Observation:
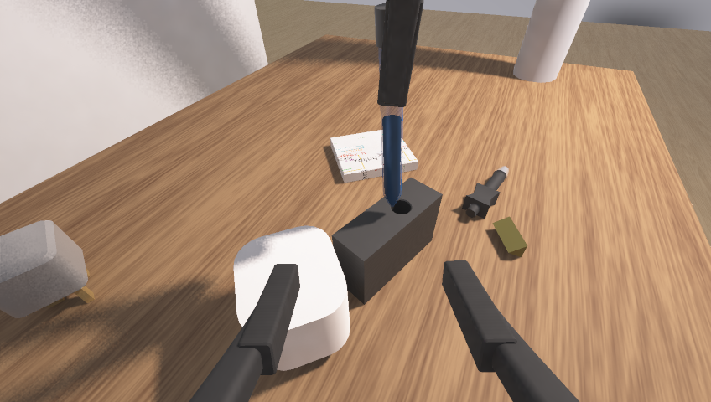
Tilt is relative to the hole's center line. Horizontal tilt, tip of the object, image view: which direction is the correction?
Left
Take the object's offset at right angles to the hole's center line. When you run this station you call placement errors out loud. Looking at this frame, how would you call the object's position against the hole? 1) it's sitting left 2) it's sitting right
1
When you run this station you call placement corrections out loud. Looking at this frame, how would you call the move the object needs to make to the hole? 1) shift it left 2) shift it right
2
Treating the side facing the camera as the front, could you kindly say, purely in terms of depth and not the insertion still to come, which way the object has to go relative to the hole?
Toward the back
